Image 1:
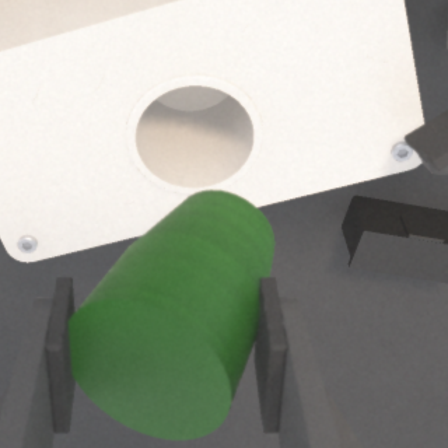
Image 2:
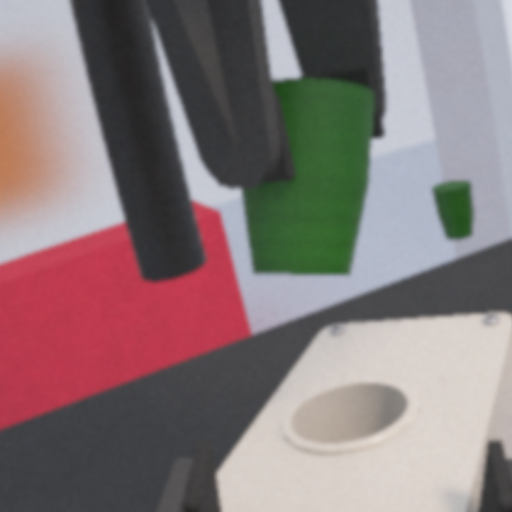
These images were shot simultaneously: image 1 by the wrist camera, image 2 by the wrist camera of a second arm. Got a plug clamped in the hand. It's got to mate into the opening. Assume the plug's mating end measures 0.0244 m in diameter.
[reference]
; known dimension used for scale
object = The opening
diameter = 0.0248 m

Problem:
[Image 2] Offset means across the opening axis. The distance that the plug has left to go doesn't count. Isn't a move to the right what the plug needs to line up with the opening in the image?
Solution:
Yes
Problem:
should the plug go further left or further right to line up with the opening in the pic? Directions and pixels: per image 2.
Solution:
further right
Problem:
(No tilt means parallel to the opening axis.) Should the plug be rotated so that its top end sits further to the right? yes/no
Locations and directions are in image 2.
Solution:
no
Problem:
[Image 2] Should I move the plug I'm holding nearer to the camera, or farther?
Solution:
I should move it farther.
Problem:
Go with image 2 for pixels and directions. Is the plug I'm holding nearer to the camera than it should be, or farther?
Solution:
It's nearer than it should be.
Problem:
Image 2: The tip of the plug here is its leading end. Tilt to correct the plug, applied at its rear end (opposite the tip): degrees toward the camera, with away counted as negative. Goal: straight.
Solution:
17°
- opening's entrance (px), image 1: (194, 138)
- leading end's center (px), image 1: (223, 234)
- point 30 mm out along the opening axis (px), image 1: (199, 225)
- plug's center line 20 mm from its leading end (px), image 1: (181, 307)
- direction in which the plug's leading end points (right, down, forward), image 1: [0.38, -0.47, 0.80]
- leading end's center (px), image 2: (301, 274)
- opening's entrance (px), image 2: (348, 411)
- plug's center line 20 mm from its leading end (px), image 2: (304, 168)
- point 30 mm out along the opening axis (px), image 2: (318, 276)
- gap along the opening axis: 32.0 mm
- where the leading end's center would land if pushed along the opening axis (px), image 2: (335, 421)
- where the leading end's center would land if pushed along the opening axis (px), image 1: (214, 140)
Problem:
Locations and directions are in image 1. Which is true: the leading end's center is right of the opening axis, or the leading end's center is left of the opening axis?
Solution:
right
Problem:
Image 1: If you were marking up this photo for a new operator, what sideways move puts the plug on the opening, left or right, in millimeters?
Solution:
Left, 4.1 mm
